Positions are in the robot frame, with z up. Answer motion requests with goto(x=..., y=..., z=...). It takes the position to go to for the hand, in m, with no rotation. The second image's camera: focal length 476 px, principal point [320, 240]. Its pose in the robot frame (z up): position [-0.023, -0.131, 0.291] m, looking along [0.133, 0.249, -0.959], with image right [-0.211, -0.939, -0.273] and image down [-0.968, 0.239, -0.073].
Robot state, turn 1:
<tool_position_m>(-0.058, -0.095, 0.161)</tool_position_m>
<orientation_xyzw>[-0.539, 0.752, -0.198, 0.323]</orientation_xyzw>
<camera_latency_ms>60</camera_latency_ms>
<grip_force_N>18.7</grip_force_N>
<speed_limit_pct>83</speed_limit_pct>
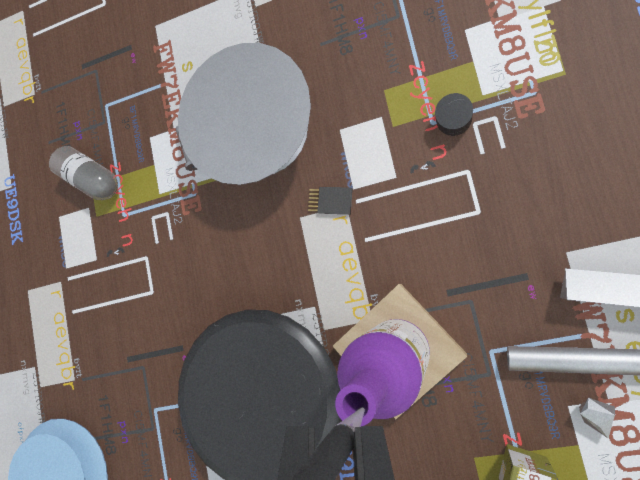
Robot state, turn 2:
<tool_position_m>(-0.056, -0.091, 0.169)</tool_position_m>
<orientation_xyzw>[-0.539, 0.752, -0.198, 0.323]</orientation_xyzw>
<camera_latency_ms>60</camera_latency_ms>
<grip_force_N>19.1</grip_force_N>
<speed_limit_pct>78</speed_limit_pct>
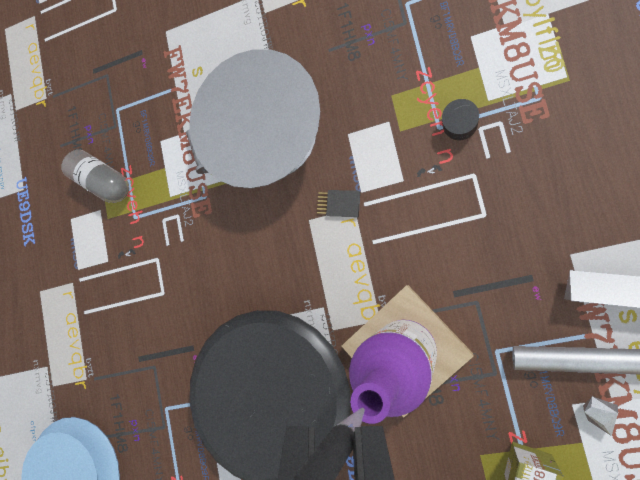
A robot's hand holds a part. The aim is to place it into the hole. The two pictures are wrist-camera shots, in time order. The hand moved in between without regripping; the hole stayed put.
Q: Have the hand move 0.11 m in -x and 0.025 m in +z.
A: goto(x=-0.166, y=-0.091, z=0.194)

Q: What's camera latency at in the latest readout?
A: 60 ms
